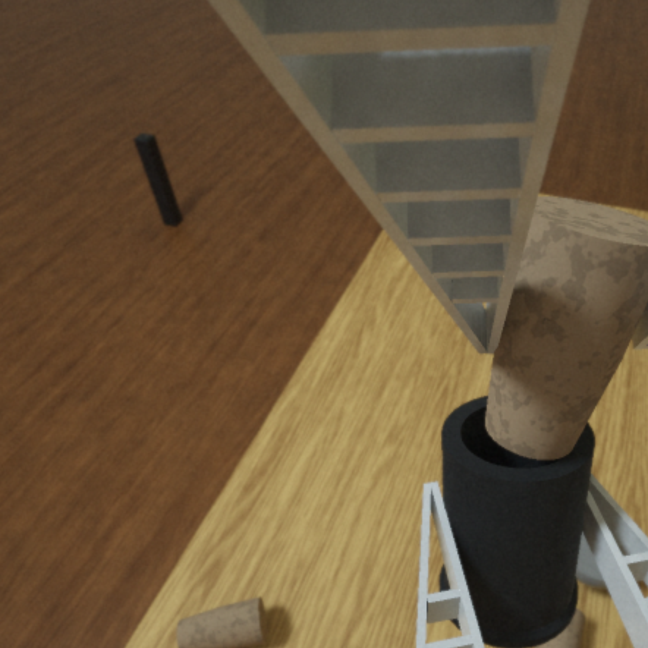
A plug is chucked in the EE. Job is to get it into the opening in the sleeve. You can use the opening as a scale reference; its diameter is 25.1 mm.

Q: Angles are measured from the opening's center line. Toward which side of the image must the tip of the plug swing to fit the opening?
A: Right

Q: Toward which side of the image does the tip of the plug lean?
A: Left

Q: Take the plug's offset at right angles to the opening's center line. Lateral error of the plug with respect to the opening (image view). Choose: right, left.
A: Right

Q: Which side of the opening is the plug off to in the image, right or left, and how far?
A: Right, 3 mm

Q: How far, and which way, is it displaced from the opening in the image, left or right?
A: 3 mm right

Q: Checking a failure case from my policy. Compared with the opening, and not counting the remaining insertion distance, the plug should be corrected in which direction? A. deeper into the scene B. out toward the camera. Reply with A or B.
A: A

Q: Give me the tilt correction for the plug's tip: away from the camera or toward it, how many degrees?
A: Away from the camera, 2°

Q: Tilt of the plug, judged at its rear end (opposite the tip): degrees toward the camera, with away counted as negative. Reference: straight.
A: -2°

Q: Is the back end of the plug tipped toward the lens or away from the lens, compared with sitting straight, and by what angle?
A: Away from the lens, 2°
